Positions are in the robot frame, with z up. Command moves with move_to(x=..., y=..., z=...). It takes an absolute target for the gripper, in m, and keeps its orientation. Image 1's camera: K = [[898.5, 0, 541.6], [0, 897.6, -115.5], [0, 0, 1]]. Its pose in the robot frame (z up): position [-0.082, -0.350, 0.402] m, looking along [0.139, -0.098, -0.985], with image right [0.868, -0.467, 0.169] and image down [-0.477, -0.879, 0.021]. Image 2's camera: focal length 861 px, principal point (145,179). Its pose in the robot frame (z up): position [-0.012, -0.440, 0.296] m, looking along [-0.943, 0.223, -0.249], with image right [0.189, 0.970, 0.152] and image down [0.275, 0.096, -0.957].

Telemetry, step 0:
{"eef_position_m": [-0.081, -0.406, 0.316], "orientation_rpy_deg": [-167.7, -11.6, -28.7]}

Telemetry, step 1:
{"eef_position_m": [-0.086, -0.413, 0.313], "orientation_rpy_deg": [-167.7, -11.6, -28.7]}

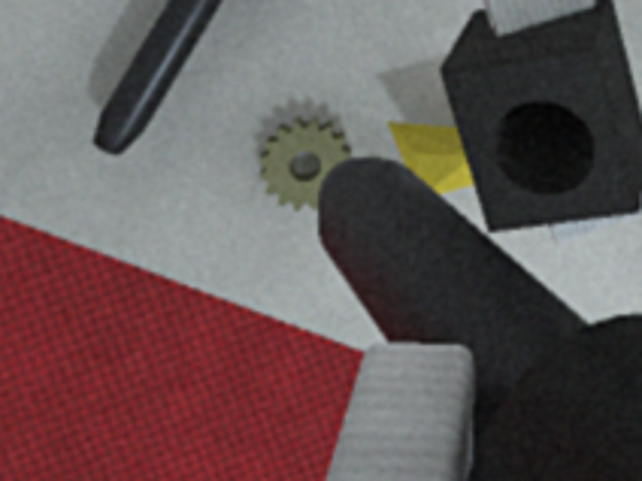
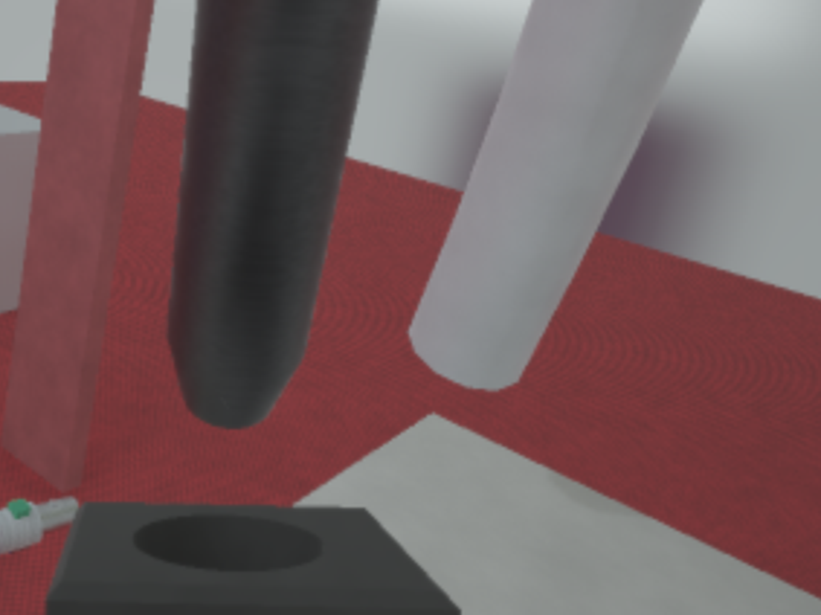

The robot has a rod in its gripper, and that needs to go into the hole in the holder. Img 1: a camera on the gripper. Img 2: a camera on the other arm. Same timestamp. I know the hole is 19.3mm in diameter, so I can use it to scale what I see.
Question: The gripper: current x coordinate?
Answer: -0.086 m
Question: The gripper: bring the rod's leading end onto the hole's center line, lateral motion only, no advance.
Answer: move_to(x=-0.057, y=-0.424, z=0.325)
